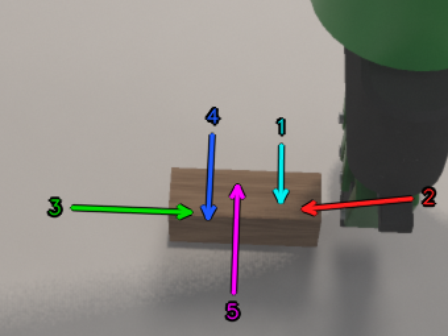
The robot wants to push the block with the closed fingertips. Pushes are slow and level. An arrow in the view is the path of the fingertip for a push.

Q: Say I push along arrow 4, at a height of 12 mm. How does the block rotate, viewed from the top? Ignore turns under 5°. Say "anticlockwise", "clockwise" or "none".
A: anticlockwise

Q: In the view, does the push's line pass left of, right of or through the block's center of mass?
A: Left of it

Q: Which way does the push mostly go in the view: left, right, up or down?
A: down
